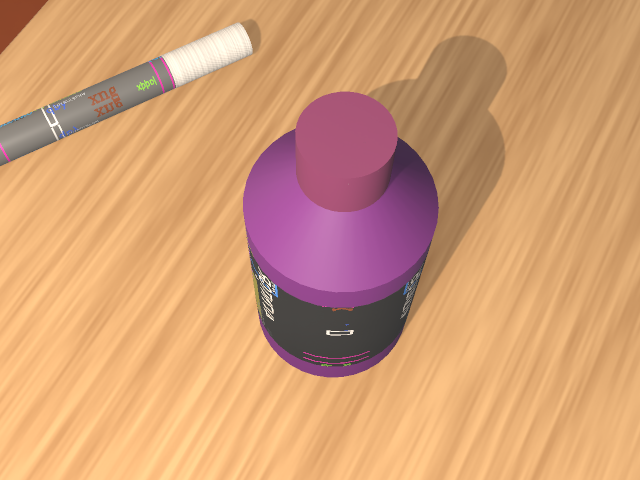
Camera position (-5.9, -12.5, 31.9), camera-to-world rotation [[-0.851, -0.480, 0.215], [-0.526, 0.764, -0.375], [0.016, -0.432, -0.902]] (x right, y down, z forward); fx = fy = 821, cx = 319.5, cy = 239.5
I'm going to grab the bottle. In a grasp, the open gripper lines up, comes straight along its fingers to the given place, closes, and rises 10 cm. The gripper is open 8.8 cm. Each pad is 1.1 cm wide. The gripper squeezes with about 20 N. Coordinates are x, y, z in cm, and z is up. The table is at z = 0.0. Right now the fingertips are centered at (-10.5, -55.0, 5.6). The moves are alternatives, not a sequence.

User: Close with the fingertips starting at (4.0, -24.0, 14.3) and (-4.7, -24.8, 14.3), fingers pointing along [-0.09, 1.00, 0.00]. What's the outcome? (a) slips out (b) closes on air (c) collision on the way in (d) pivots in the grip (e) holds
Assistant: b

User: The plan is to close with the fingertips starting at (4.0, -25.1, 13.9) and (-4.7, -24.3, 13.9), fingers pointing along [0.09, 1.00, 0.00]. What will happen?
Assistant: The fingers miss it, and close on air.

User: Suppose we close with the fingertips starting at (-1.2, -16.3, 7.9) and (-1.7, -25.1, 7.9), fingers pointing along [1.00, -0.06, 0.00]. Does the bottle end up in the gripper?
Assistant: No

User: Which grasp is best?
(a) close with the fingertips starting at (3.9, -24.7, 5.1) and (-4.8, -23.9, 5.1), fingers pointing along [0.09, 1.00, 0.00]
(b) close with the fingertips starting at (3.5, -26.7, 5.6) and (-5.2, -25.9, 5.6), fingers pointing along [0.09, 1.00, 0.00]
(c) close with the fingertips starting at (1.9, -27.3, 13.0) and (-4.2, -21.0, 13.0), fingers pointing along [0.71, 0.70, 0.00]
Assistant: (a)

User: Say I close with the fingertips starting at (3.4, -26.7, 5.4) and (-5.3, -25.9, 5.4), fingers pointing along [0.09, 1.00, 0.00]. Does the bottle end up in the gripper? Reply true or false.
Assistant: false
